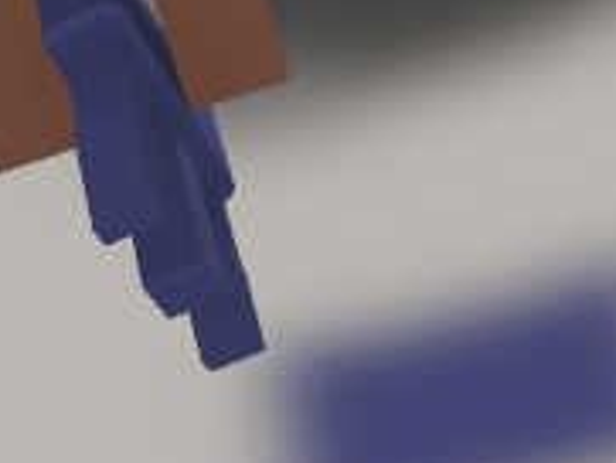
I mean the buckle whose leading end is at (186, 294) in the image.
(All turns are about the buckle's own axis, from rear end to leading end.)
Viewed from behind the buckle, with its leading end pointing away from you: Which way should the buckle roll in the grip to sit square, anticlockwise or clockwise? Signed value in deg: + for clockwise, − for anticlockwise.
-8.4
